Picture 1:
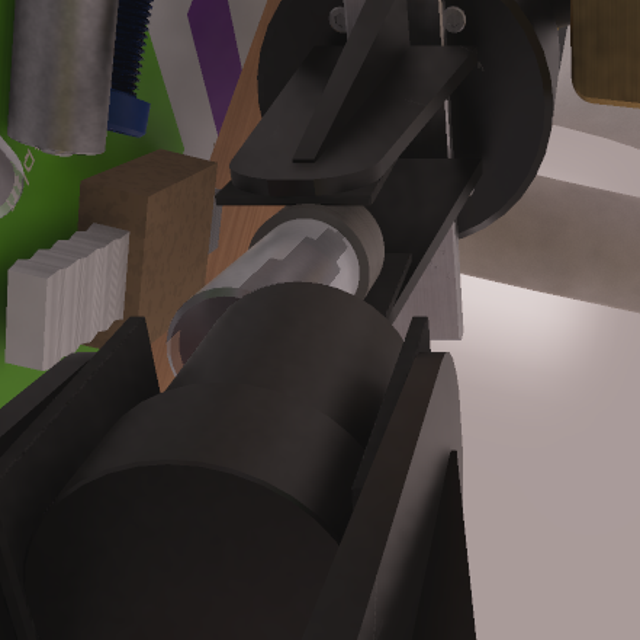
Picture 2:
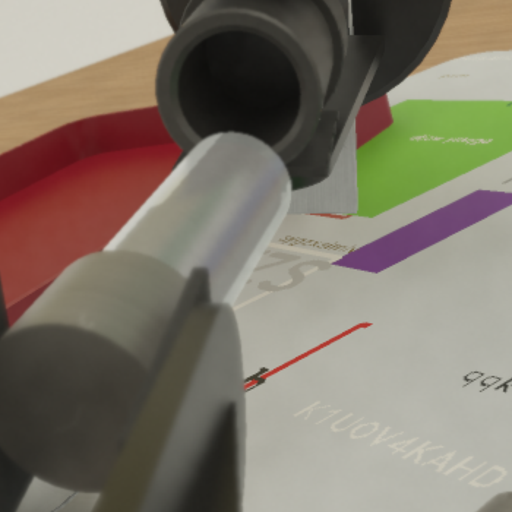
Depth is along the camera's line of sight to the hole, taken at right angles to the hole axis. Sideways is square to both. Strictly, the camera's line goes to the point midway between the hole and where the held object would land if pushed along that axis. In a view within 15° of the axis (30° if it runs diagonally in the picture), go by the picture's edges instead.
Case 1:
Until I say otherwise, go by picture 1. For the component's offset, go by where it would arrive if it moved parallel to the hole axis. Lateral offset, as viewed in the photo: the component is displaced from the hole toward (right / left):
Left

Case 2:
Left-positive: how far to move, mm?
-7.7 mm

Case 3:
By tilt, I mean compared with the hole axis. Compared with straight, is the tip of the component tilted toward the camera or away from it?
The tip is tilted 7° toward the camera.

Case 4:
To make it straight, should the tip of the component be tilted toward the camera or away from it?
The tip should be tilted 7° away from the camera.
